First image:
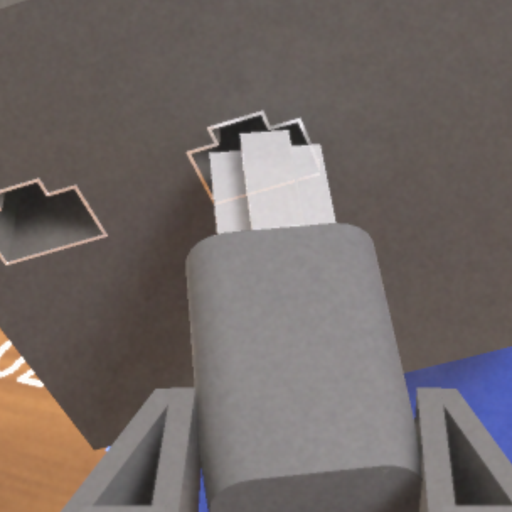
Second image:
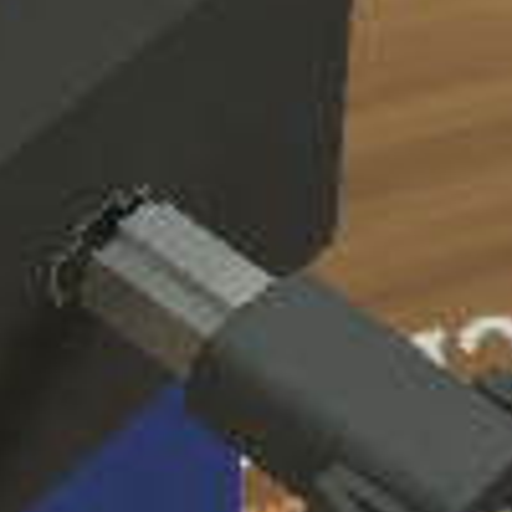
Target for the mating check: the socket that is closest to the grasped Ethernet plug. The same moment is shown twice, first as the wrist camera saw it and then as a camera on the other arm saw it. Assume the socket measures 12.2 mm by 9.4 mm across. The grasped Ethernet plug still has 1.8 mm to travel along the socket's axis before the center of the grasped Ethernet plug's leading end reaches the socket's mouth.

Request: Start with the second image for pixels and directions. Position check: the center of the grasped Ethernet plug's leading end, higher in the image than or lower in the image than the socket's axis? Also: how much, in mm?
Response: 0.9 mm higher
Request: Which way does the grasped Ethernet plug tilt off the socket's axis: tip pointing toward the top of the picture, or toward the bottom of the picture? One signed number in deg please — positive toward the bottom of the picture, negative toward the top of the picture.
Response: 4
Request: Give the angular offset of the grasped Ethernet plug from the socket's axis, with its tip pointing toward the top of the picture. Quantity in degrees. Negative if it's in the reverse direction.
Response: -4
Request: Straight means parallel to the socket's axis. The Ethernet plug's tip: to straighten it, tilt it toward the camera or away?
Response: Away, by 4°.
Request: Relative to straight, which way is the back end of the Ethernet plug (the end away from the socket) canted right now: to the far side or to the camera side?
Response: Far side
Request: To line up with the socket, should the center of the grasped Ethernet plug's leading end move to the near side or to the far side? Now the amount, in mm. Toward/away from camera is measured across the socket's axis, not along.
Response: 0.6 mm to the near side
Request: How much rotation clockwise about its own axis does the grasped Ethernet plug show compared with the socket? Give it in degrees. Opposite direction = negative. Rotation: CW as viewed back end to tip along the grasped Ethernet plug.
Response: 19
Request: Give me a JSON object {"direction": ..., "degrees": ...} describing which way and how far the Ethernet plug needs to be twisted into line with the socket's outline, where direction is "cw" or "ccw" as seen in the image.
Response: {"direction": "ccw", "degrees": 19}
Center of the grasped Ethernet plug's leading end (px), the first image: (265, 171)
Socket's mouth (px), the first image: (256, 162)
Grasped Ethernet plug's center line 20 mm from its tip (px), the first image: (286, 306)
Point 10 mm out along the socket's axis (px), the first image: (255, 224)
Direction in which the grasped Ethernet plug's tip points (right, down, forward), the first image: [-0.13, -0.71, 0.69]
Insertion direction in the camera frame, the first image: [-0.04, -0.71, 0.70]
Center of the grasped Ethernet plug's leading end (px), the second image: (121, 251)
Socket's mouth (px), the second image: (101, 246)
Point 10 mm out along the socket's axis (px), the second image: (173, 306)
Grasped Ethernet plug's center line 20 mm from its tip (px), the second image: (281, 366)
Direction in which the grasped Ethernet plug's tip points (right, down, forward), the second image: [-0.75, -0.56, 0.34]
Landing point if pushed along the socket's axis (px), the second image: (109, 240)
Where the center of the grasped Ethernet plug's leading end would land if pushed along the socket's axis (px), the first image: (265, 161)
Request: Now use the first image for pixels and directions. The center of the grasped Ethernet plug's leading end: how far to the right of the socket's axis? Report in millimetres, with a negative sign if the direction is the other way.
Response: 1.1
